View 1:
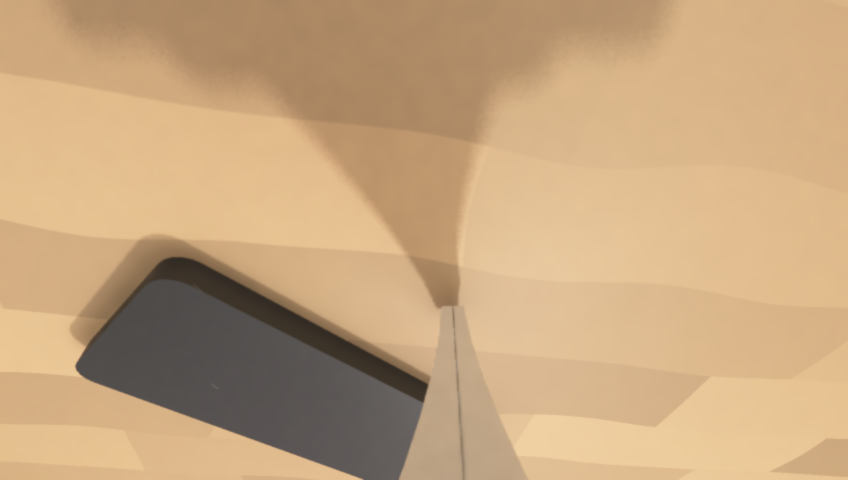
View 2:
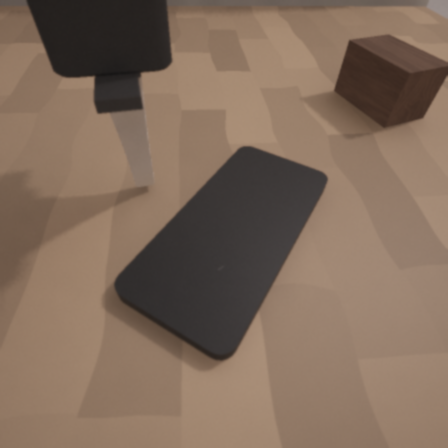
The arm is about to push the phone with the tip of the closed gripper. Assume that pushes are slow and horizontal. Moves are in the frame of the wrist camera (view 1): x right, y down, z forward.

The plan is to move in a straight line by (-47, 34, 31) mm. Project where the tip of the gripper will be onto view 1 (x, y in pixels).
(327, 391)

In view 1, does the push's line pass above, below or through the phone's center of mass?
Through it

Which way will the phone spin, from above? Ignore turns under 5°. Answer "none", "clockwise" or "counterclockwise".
none

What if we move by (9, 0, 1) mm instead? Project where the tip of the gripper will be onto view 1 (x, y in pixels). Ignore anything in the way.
(478, 316)
